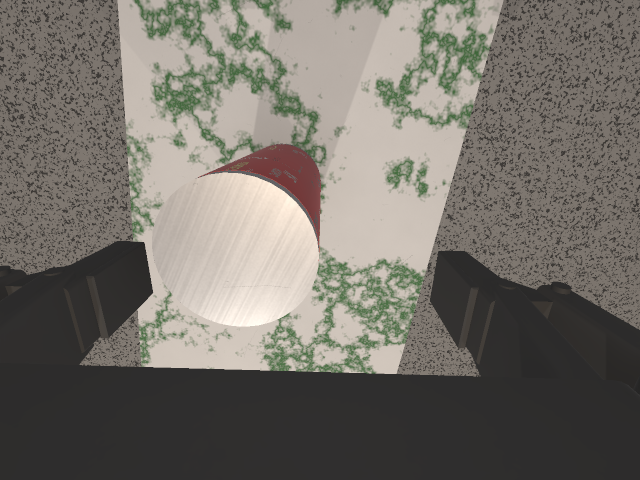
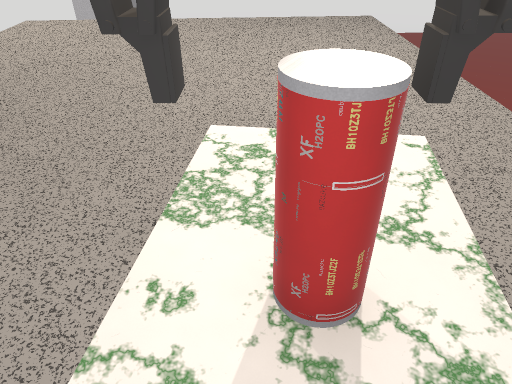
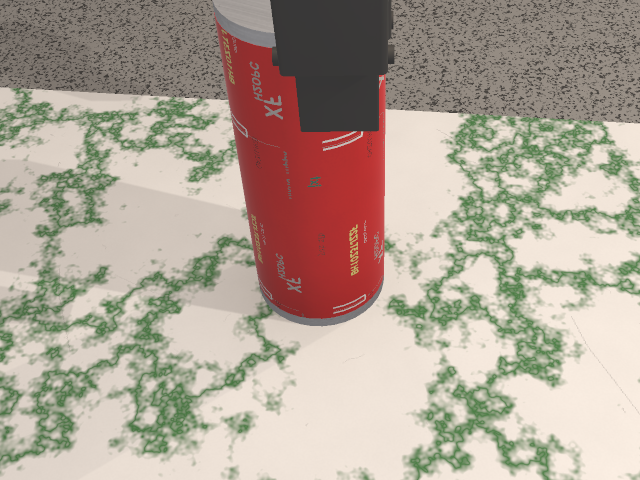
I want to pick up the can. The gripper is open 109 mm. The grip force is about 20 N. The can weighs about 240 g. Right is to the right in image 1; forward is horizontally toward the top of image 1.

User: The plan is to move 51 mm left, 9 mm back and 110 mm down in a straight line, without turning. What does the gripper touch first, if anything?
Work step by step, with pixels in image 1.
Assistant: Path of the gripper's tip: (291, 272) to (234, 215)
Height above the table: 117 mm to 7 mm
After 58 mm, the body of the gripper hits the can at (168, 288).
Answer: The can
